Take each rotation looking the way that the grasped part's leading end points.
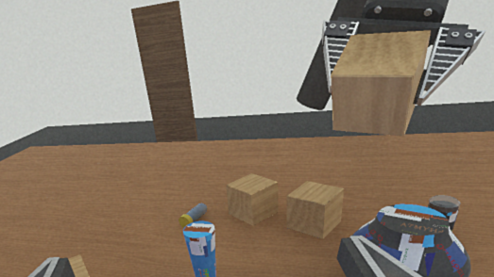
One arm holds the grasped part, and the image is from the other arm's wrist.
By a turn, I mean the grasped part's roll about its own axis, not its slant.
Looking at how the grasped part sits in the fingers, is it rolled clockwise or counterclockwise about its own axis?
Clockwise
